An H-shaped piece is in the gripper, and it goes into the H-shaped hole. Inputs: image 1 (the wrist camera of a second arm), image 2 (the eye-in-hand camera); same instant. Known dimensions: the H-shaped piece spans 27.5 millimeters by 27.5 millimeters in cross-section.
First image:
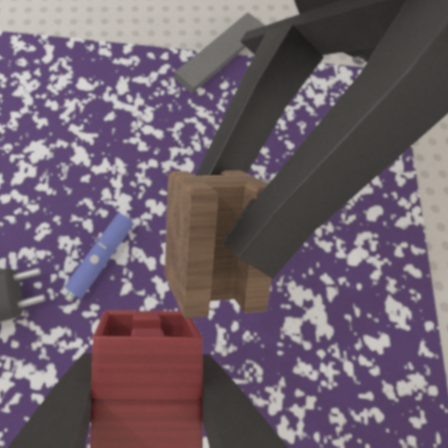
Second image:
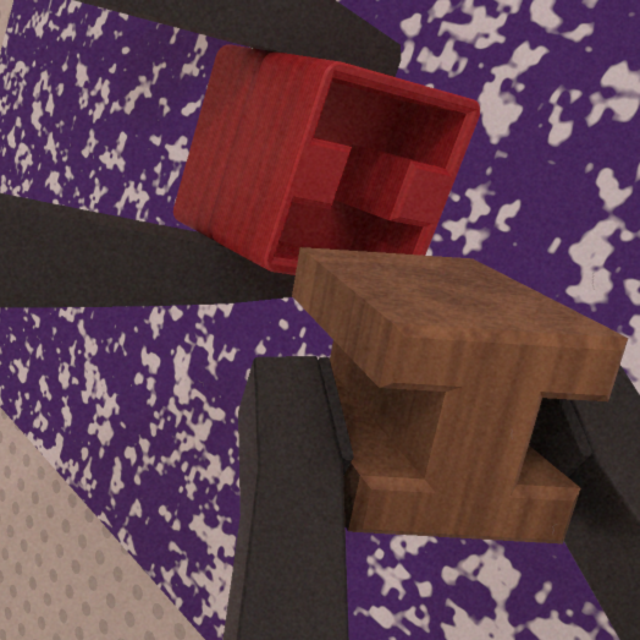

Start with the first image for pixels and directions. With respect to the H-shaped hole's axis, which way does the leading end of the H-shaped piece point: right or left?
left

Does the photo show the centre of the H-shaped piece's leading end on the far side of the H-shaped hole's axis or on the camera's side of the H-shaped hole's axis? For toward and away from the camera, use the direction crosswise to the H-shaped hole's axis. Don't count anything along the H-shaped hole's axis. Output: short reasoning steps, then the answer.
The first image: leading end at [211, 293], H-shaped hole at [147, 322]
The second image: leading end at [367, 333], H-shaped hole at [375, 186]
Let g be the gap along the axis, d the offset away from the first image's camera, and s the offset to the right in the first image
s ≈ 22.2 mm
In the first image it looks 9.6 mm out along the axis: 0.97 g + 0.26 d - 0.02 s = 9.6
In the second image it looks 8.0 mm out along the axis: 0.68 g + 0.74 d - 0.02 s = 8.0
Solving: g = 9.7 mm, d = 2.5 mm
Answer: far side

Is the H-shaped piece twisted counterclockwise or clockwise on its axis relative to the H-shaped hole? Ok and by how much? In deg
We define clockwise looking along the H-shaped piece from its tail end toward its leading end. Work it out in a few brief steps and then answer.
Across its leading end, its midline runs from [176, 296] to [244, 291]
Matched to the H-shaped hole, that would run from [175, 293] to [246, 294]
So it's rolled about 9° counterclockwise
Answer: 9° counterclockwise

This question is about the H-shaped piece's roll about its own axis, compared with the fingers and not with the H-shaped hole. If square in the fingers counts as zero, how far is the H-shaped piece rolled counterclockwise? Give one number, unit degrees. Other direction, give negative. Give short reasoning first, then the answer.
Across its leading end, its midline runs from [176, 296] to [244, 291]
Square in the fingers, that would run from [177, 298] to [243, 289]
So it's rolled about 5° clockwise
Answer: -5

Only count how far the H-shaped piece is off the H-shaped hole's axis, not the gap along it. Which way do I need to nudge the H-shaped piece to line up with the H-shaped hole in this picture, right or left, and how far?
Left, 22.2 mm

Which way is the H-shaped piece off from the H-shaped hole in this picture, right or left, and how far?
Right, 22.2 mm

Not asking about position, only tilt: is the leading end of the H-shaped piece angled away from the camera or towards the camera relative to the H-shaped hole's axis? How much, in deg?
21° away
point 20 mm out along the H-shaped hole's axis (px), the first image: [147, 263]
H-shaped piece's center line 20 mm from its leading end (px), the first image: [215, 240]
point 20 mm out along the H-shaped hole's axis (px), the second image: [466, 216]
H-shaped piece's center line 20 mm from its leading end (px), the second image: [415, 377]
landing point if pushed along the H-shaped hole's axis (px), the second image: [329, 312]
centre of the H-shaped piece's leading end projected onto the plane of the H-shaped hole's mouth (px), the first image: [211, 322]

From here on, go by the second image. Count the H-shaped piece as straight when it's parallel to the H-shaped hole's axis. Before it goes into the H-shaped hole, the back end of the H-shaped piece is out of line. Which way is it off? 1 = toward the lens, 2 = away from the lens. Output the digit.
1

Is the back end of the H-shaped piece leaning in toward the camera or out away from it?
toward
